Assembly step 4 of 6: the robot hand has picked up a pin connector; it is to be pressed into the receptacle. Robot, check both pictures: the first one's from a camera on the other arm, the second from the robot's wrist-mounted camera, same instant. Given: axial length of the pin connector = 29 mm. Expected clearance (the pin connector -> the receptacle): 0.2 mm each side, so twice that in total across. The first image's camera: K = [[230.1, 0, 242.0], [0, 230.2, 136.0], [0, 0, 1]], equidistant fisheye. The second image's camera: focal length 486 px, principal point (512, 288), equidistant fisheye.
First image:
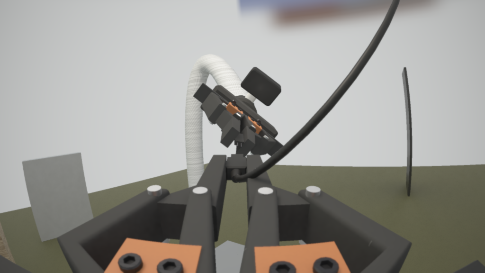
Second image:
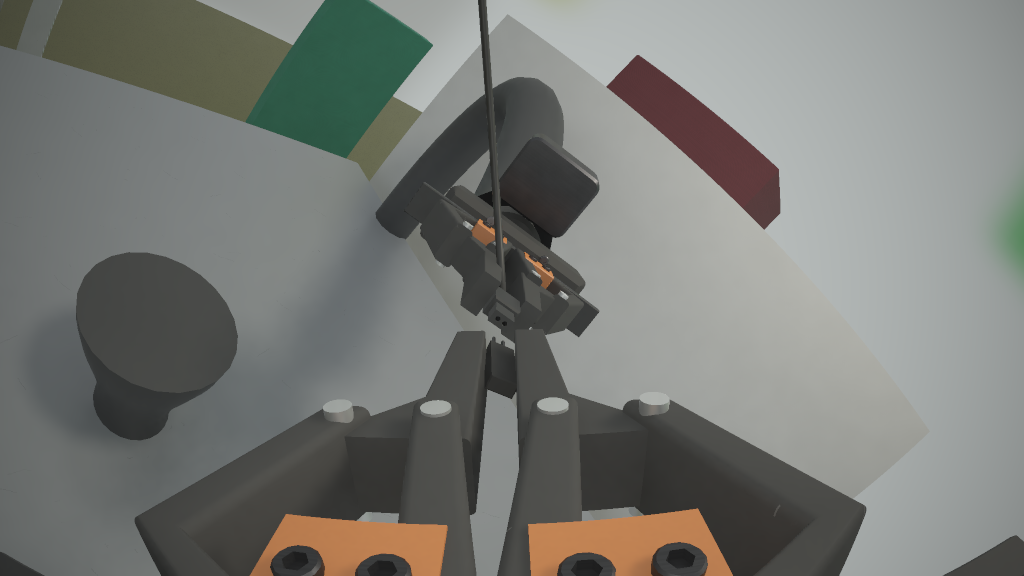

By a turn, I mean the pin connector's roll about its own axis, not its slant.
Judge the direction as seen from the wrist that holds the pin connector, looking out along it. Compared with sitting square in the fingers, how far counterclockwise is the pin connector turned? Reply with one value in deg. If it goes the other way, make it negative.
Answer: -27
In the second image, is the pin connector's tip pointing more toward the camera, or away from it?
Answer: away
